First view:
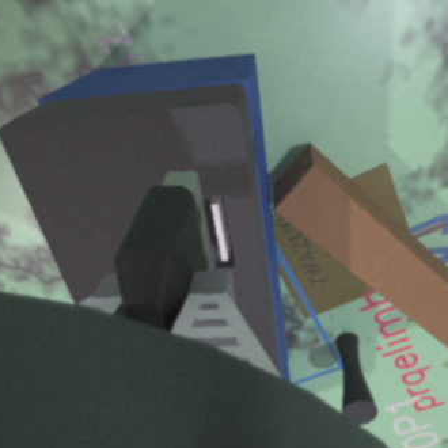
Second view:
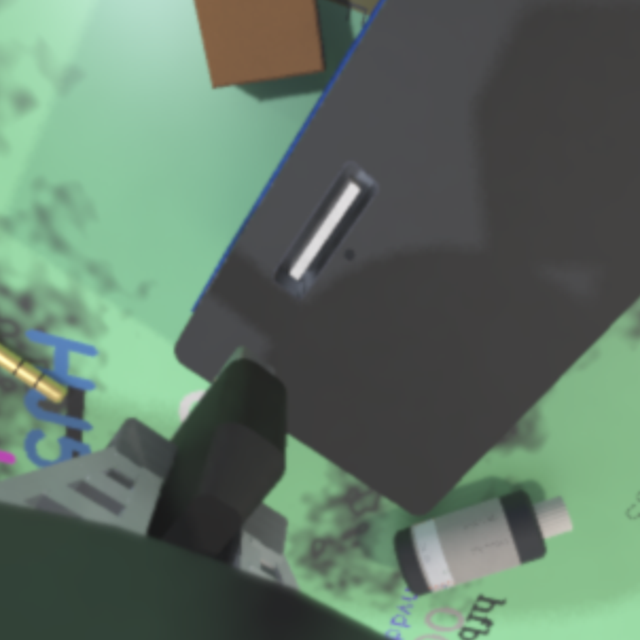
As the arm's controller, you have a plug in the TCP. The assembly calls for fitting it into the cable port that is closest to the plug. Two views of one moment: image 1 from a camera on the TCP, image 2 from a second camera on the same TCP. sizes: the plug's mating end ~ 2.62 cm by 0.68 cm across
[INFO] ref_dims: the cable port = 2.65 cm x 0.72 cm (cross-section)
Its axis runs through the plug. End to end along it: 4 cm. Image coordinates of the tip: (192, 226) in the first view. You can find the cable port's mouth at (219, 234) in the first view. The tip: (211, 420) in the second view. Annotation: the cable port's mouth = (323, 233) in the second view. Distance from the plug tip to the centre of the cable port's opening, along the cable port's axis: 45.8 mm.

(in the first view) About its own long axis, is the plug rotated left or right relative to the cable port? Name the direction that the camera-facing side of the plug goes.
right
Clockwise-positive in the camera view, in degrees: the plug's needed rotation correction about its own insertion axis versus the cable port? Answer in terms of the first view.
-3°
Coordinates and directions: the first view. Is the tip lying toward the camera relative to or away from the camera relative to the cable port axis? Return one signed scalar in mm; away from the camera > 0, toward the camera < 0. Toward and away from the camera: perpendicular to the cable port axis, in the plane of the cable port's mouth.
-24
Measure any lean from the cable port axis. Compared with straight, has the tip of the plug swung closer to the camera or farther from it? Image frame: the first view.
closer
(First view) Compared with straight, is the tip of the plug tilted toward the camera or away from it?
The tip is tilted 4° toward the camera.
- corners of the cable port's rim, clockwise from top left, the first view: (201, 198), (223, 196), (236, 267), (216, 268)
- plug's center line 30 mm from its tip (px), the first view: (166, 311)
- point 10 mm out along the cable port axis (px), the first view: (216, 248)
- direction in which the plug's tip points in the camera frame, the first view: [0.00, -0.67, 0.74]
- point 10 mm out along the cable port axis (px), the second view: (322, 245)
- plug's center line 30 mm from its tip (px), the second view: (186, 519)
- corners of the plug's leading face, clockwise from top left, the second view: (241, 342), (278, 370), (184, 490), (147, 467)
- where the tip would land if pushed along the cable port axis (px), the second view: (244, 325)
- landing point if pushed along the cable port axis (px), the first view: (214, 160)
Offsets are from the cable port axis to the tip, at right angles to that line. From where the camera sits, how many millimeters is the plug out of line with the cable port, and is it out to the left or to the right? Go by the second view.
11 mm, to the left
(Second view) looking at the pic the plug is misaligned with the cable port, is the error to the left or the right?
to the left
